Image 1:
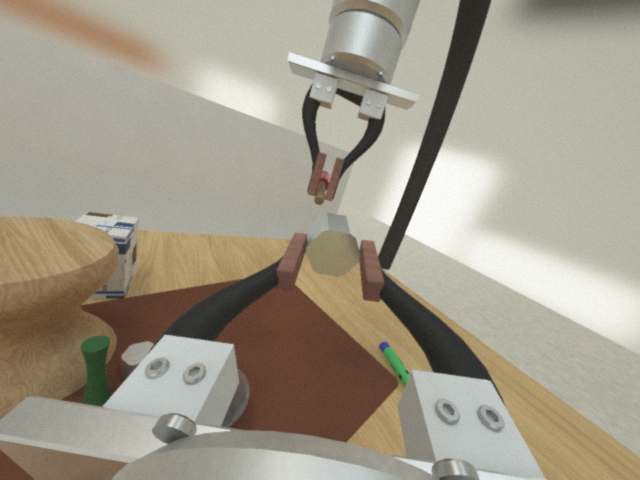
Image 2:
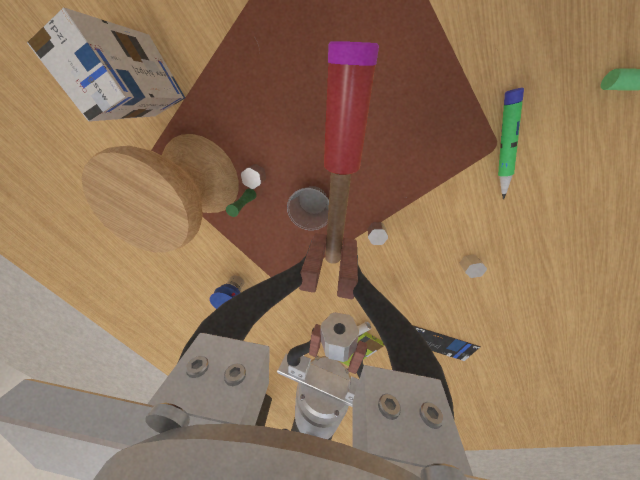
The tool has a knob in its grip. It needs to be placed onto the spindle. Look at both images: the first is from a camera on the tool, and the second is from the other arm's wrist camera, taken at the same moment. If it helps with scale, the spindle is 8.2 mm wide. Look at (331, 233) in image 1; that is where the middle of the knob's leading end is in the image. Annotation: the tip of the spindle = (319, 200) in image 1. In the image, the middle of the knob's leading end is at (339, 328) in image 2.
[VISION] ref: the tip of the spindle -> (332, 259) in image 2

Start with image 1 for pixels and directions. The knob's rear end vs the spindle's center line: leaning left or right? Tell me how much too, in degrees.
right, 3 deg

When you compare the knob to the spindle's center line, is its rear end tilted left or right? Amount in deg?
right, 3 deg

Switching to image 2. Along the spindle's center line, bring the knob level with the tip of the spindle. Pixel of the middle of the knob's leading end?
(350, 266)

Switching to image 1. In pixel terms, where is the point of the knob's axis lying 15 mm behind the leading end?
(332, 247)

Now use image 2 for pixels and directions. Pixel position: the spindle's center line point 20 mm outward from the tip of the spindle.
(330, 283)

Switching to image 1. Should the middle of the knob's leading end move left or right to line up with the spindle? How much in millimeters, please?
left, 10.2 mm

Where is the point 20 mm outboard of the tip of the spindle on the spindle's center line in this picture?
(317, 208)

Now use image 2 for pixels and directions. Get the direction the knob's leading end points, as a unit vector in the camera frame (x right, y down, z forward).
[-0.03, -0.77, -0.64]

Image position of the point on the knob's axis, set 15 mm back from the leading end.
(339, 339)

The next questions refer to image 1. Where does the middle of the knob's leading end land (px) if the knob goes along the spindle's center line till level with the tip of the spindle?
(331, 199)

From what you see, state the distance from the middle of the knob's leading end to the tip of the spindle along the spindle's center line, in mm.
62.9 mm

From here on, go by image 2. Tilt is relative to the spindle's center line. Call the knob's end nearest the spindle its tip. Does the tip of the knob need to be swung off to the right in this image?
Yes.

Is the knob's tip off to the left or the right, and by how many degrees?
The left, 4°

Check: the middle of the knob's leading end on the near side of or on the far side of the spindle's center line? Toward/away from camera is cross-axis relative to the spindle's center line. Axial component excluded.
near side

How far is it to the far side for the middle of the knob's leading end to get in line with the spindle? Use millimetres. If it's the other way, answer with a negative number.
3.3
